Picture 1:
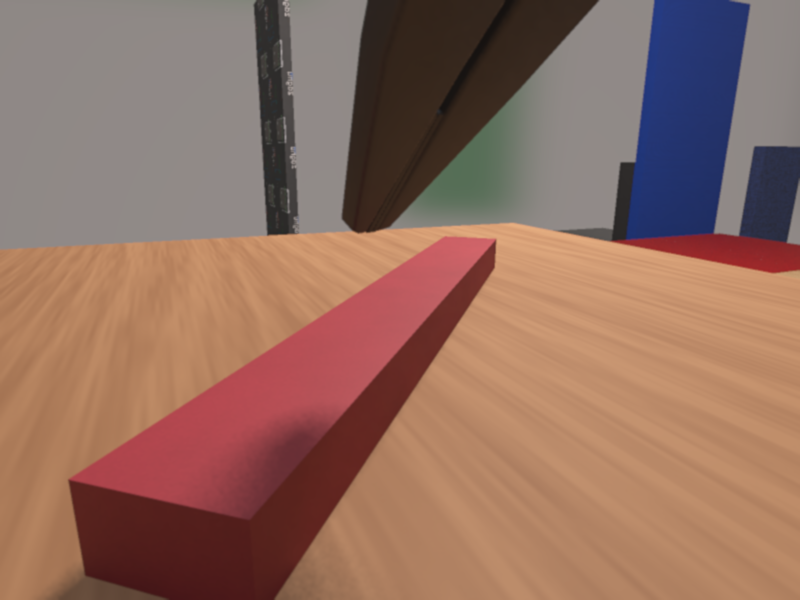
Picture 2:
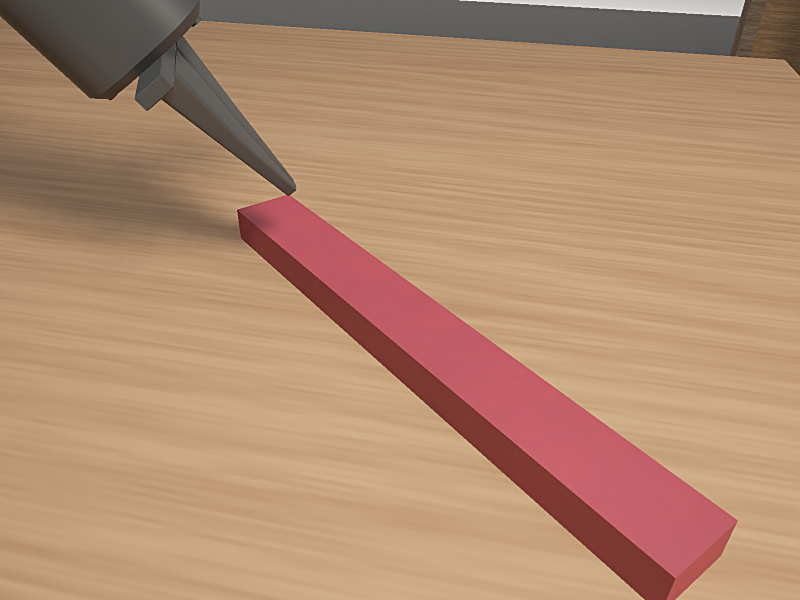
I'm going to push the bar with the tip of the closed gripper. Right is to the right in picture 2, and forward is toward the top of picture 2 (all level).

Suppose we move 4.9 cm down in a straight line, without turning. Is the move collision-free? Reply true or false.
false
